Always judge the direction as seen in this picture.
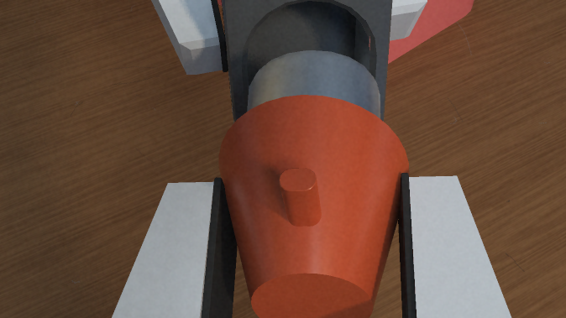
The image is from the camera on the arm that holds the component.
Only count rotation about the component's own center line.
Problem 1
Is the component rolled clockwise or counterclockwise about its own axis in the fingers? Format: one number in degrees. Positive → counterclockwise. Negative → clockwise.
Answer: 0
